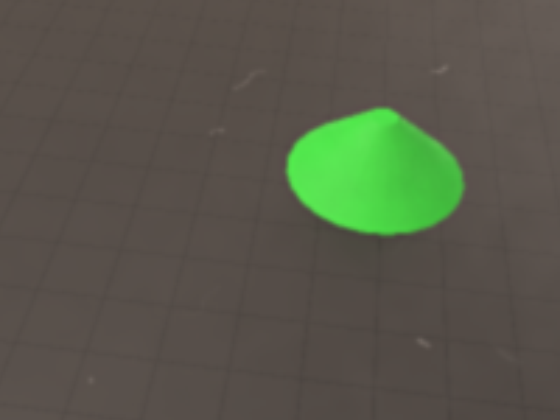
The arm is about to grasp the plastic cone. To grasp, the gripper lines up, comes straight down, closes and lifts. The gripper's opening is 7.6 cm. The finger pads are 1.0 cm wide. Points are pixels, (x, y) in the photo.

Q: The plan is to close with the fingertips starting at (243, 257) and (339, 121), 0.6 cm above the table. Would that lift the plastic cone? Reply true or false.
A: false
